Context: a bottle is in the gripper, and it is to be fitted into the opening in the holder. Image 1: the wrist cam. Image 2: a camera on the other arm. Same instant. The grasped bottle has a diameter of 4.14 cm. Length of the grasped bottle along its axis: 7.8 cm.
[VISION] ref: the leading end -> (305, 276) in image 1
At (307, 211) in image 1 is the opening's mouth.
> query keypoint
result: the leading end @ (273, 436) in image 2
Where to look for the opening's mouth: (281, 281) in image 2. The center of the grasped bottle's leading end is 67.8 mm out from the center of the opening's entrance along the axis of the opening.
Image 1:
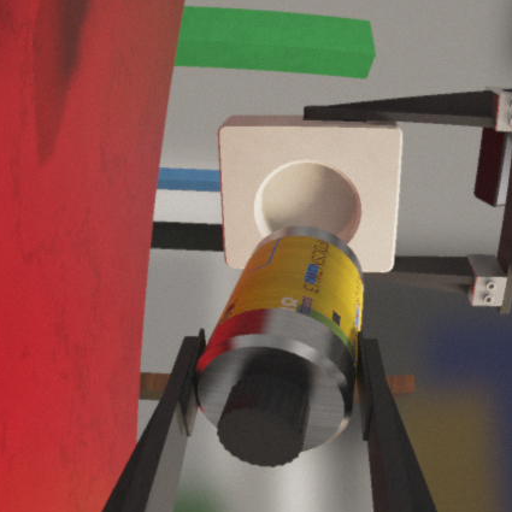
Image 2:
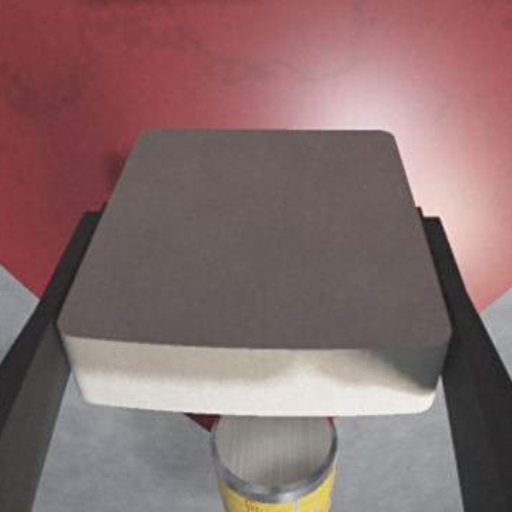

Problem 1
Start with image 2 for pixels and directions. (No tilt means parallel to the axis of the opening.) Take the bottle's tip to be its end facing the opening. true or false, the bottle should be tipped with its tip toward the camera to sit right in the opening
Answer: false
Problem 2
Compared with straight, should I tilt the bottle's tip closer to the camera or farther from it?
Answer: Farther from the camera.
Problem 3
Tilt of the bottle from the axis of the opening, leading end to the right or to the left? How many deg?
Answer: 1 deg left
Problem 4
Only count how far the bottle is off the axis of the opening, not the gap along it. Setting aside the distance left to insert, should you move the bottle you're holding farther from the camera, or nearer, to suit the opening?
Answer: Farther
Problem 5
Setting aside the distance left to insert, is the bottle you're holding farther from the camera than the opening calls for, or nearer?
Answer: Nearer
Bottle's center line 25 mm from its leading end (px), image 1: (294, 315)
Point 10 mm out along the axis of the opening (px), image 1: (306, 219)
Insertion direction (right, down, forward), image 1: [0.08, -0.37, 0.92]
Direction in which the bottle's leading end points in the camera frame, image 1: [0.17, -0.39, 0.91]
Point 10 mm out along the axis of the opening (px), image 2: (281, 309)
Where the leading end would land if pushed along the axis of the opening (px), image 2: (273, 285)
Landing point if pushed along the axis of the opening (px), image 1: (311, 207)
